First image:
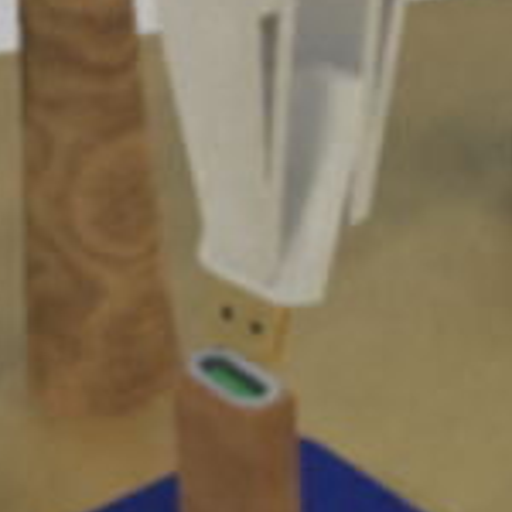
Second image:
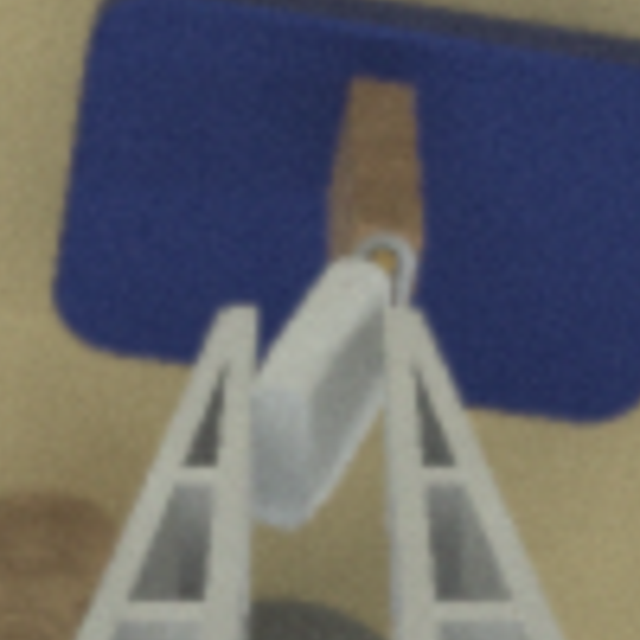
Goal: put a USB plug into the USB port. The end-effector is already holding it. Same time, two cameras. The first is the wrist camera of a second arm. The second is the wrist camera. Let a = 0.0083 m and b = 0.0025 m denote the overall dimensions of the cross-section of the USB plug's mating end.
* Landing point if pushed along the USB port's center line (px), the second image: (381, 273)
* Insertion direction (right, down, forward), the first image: [0.06, 0.83, 0.56]
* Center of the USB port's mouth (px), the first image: (233, 377)
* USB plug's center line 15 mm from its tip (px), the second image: (330, 376)
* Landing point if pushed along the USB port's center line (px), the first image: (244, 385)
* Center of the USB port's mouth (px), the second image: (377, 292)
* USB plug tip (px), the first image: (243, 351)
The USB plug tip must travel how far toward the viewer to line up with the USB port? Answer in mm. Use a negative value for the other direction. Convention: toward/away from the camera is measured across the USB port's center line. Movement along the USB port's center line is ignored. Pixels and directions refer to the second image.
-1.8
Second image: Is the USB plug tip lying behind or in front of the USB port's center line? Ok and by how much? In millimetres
1.8 mm in front
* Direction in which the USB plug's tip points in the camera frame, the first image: [-0.18, 0.90, 0.40]
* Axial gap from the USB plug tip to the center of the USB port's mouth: 3.8 mm
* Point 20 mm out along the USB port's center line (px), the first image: (224, 189)
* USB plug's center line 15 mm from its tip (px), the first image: (276, 199)
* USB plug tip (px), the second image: (382, 294)
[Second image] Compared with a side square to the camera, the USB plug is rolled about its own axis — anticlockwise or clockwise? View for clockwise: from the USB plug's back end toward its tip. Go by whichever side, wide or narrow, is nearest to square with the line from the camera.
Anticlockwise
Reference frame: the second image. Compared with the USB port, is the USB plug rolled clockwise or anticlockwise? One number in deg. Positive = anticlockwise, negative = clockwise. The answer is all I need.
10
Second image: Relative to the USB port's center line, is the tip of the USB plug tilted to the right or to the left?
Right
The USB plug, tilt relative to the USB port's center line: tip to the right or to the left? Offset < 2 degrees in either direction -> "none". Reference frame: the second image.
Right
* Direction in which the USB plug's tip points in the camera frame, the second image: [0.29, -0.33, 0.90]
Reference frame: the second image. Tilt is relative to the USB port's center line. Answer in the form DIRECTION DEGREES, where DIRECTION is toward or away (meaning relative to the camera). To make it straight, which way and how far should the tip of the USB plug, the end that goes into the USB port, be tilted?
toward 4
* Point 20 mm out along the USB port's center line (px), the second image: (382, 418)
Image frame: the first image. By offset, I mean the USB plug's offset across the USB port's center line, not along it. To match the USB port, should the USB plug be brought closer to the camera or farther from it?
Farther
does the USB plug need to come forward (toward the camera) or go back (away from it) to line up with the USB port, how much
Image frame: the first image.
back, 1.6 mm
